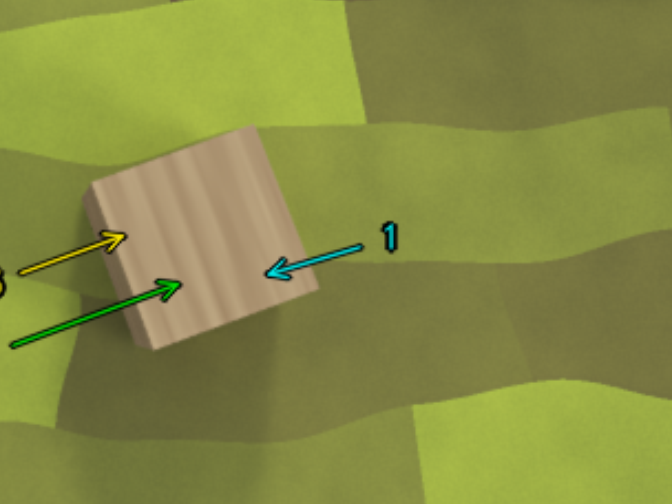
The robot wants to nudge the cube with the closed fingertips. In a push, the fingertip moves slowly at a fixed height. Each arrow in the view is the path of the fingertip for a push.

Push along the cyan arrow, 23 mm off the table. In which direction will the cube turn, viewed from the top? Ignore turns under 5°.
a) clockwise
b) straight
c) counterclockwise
a
